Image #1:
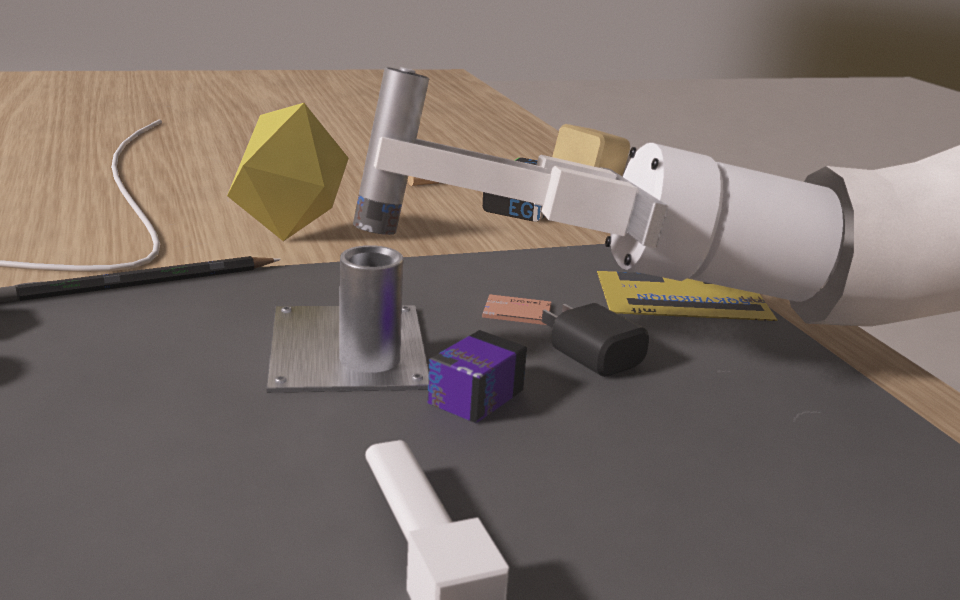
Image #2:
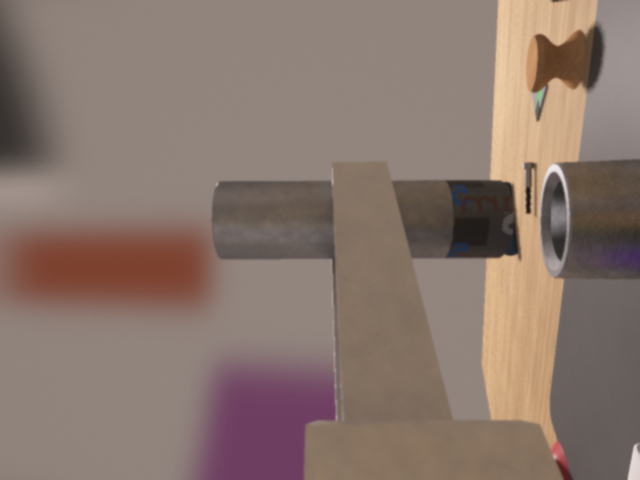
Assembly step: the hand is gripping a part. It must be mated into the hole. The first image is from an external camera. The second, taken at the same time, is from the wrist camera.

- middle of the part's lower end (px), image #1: (374, 228)
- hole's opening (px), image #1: (371, 256)
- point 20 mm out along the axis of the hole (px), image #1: (372, 211)
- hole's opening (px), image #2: (552, 220)
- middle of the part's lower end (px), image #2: (498, 219)
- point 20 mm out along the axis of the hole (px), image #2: (461, 222)
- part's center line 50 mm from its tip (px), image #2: (284, 220)
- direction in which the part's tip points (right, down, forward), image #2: [1.00, 0.00, 0.00]
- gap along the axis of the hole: 12 mm
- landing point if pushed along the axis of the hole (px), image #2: (554, 218)
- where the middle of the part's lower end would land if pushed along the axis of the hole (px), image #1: (373, 255)

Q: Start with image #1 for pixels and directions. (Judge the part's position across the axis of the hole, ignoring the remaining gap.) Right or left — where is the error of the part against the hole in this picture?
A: Right

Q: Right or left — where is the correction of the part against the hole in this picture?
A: Left

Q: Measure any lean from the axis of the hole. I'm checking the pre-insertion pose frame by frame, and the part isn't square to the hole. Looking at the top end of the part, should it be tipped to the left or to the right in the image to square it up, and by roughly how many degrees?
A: To the left, about 11°

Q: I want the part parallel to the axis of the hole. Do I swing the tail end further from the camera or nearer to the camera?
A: nearer

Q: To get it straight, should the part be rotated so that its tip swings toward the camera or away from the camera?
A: Away from the camera

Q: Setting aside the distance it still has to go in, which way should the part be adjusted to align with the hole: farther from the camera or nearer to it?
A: Nearer

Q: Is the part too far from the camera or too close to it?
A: Too far from the camera, by 1 mm.

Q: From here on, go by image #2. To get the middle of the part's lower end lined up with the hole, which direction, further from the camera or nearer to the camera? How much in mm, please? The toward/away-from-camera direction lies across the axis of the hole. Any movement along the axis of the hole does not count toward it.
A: further, 1 mm

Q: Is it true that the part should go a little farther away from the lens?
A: Yes
